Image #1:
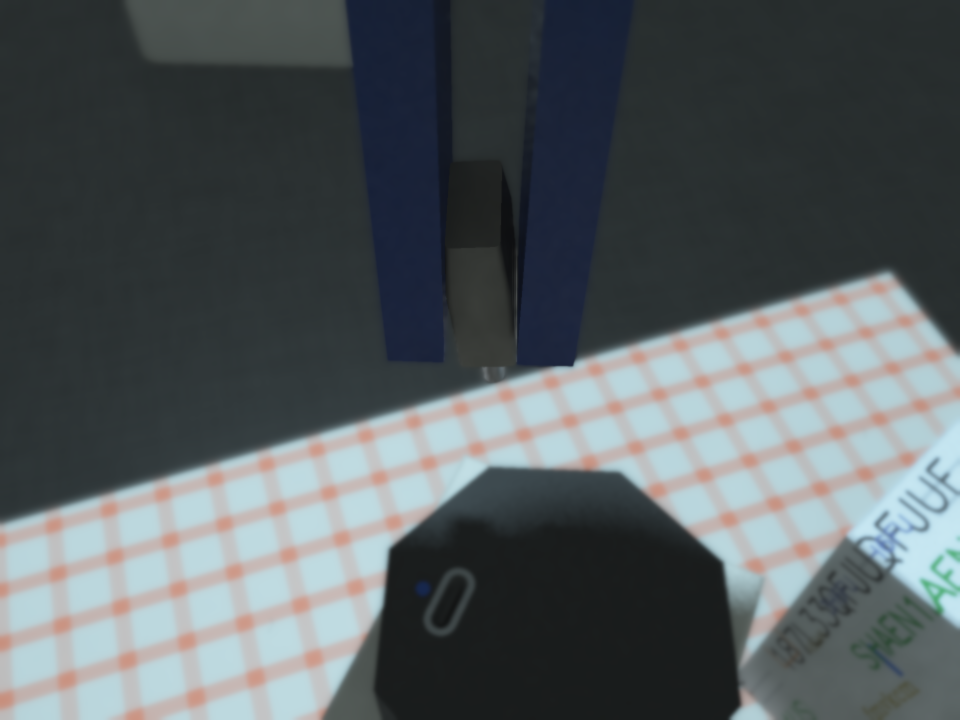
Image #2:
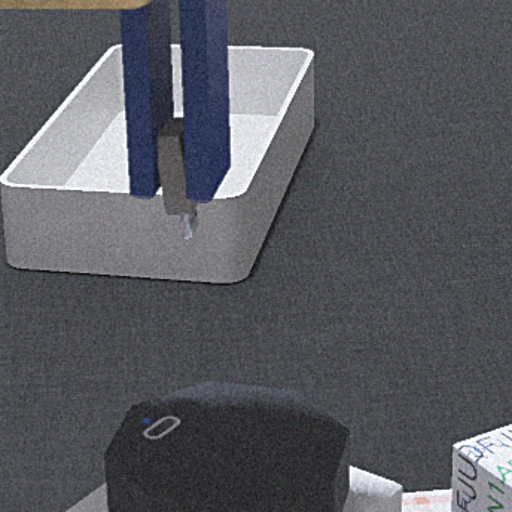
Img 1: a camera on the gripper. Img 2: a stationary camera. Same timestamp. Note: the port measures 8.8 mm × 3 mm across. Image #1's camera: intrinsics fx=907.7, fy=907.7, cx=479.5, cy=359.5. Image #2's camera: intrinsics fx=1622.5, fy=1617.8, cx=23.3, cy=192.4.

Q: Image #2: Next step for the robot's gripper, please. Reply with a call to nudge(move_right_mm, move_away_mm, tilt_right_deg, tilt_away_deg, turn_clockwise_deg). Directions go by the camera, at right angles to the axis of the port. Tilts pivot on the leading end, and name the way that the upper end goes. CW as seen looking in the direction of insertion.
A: nudge(-8.3, -10.8, 6, 2, 23)
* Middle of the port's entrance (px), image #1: (449, 601)
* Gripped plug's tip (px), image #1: (494, 353)
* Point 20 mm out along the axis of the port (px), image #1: (447, 542)
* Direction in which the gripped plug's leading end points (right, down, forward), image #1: [0.09, 0.54, 0.84]
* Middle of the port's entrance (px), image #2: (161, 427)
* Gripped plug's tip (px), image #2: (190, 230)
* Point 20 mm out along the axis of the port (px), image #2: (158, 349)
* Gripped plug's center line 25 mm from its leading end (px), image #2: (173, 127)
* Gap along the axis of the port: 44 mm
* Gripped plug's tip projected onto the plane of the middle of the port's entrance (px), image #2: (197, 401)
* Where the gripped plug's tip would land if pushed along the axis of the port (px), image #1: (487, 522)
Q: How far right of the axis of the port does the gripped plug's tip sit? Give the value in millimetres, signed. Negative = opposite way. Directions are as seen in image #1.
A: 6
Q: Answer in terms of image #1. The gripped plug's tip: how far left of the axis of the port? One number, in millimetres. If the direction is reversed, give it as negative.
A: -6
